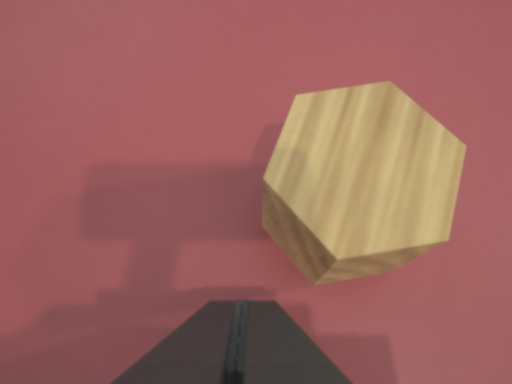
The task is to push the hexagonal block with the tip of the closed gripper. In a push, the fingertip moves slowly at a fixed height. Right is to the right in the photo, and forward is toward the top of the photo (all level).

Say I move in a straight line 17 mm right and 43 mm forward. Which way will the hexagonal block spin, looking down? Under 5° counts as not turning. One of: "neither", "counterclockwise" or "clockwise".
clockwise
